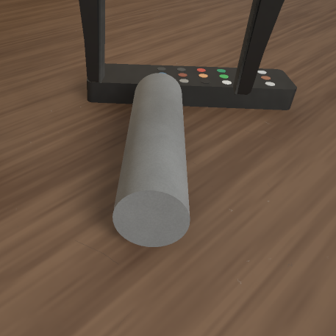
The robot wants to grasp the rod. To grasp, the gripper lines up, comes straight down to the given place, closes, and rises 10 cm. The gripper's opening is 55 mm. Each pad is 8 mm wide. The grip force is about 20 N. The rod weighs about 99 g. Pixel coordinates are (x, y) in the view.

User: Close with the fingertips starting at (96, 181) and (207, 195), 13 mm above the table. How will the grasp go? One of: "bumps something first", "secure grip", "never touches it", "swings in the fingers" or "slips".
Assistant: secure grip
